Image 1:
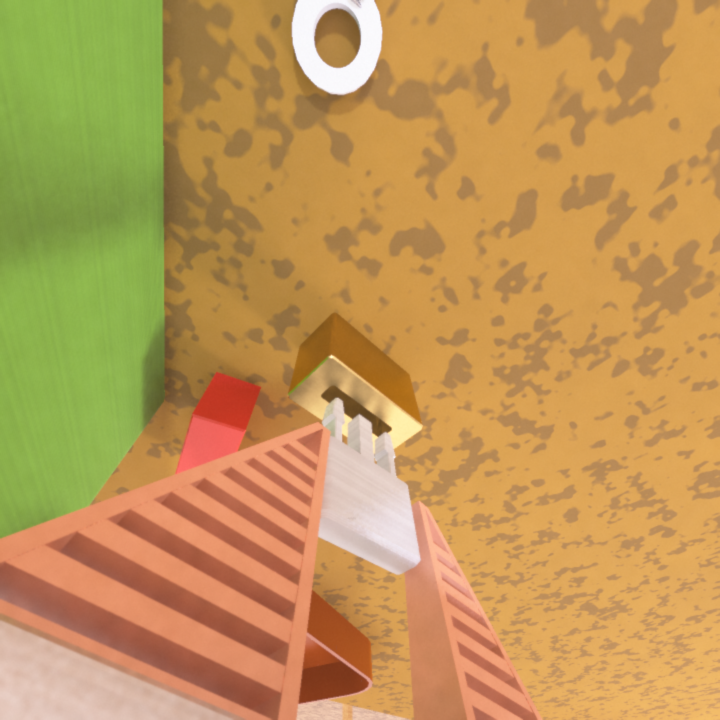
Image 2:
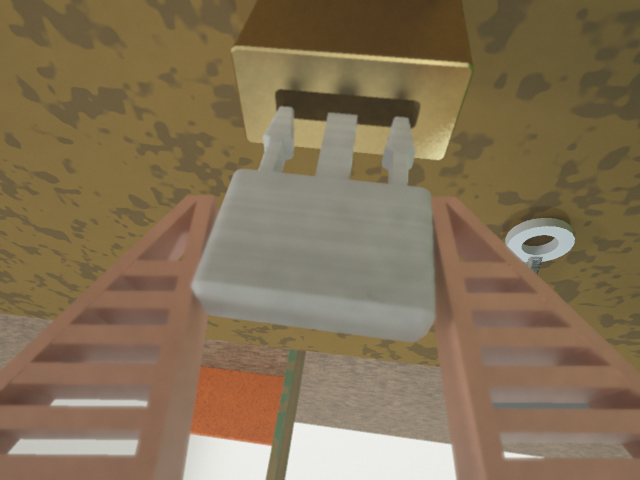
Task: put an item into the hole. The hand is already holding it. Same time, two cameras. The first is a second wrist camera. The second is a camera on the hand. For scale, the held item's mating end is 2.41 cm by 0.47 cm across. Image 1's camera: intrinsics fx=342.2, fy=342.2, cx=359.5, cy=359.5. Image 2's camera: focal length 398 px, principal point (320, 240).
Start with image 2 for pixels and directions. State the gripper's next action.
It's lined up and straight, so push it straight in.
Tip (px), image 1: (359, 421)
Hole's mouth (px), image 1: (357, 413)
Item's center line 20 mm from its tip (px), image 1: (361, 479)
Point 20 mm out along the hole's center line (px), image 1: (359, 466)
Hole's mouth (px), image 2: (346, 109)
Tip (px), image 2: (342, 124)
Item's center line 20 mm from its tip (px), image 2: (327, 212)
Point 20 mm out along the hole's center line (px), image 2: (332, 191)
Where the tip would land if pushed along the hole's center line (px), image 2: (344, 110)
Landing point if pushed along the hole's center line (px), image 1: (359, 413)

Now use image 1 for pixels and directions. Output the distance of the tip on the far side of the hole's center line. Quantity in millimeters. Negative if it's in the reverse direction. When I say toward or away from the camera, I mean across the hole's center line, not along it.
0.0
